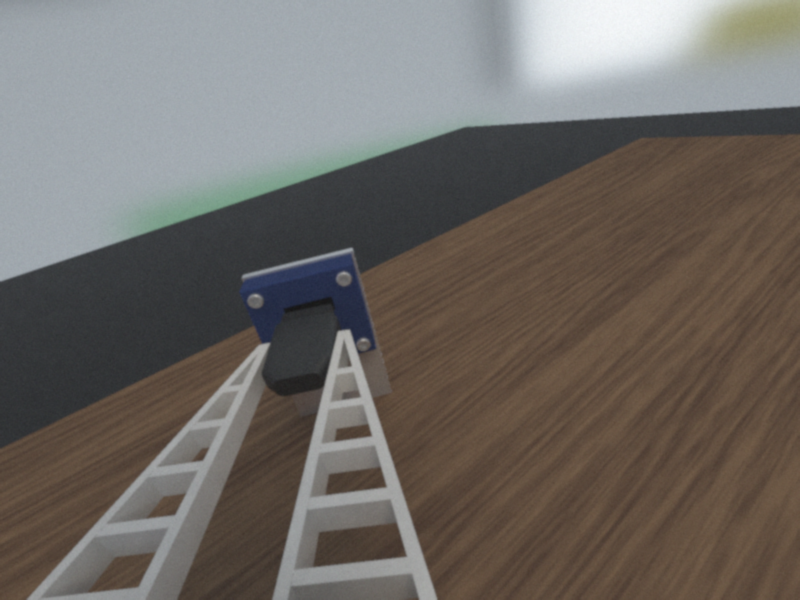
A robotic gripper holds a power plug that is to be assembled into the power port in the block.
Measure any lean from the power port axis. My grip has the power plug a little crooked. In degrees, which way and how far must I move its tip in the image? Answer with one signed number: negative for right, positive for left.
3°
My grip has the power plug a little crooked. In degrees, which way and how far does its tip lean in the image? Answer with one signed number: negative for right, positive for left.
-3°
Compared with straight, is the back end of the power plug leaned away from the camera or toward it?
Away from the camera
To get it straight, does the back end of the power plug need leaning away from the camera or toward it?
Toward the camera
